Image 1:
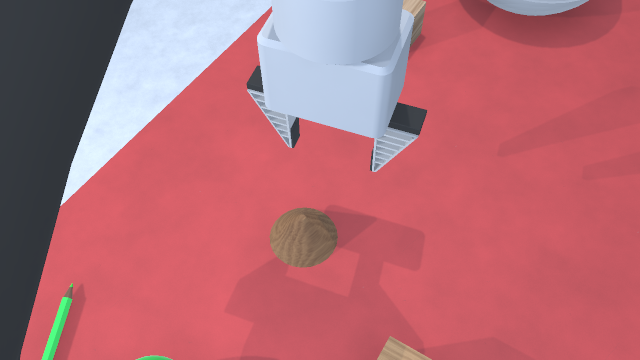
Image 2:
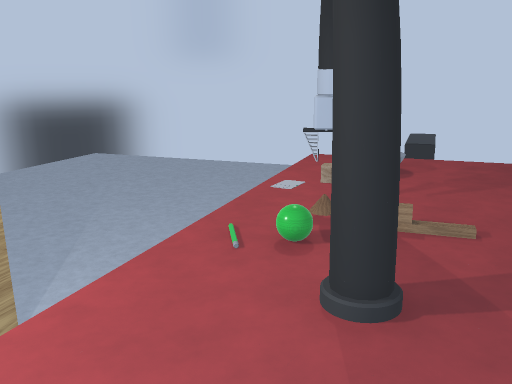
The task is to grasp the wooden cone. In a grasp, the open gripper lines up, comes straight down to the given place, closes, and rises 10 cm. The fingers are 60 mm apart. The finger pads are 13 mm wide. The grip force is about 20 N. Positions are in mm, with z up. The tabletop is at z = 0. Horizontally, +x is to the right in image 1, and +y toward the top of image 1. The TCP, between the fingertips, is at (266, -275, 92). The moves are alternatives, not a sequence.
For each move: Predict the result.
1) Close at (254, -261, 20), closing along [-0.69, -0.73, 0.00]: A finger hits the wooden cone on the way in.
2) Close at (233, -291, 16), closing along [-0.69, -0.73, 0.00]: It slips out of the fingers as they lift.
